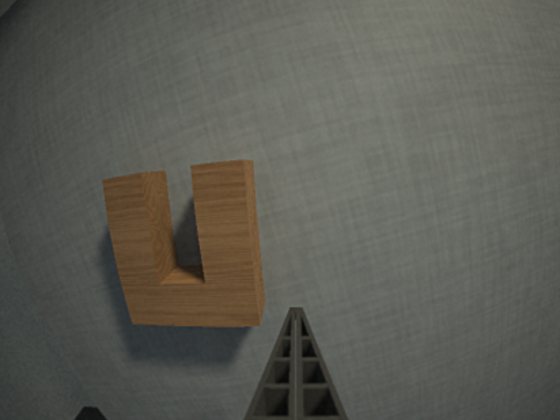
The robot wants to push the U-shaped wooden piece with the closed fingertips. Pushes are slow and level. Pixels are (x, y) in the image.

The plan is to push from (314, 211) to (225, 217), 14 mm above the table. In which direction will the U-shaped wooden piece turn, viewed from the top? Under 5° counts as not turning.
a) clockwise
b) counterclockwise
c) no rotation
b
